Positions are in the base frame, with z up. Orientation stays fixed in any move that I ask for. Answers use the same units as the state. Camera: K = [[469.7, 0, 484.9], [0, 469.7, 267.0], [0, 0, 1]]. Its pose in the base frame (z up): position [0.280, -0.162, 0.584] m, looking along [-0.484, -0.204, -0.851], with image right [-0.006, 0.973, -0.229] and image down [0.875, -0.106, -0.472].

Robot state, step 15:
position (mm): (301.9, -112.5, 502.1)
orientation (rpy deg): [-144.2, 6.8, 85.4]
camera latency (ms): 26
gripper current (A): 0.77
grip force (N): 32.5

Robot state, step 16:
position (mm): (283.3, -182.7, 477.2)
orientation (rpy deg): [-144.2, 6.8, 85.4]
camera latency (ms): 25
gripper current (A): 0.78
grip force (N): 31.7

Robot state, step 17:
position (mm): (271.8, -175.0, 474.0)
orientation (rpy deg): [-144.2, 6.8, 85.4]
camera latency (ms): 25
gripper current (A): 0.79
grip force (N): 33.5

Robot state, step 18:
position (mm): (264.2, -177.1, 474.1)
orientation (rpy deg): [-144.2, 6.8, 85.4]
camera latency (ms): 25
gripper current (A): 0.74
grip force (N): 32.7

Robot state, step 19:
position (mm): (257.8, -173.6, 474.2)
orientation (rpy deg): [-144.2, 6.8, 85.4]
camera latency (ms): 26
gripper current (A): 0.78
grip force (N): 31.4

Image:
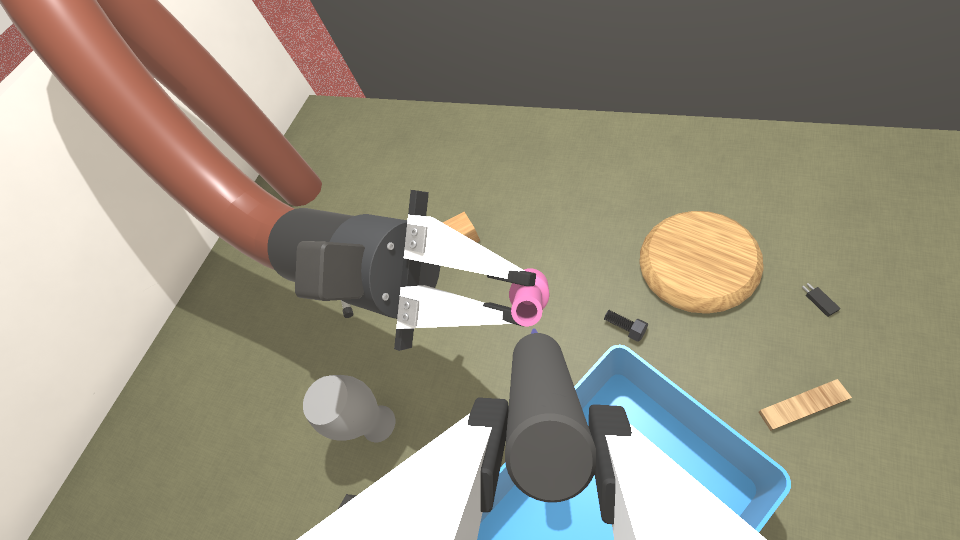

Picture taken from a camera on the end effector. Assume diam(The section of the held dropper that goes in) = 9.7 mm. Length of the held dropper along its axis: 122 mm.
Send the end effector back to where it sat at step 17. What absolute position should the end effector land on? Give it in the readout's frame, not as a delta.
(271.8, -175.0, 474.0)
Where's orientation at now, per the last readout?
[-144.2, 6.8, 85.4]
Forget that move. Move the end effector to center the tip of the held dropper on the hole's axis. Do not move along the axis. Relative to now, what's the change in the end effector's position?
(-2.5, -3.7, 2.1)
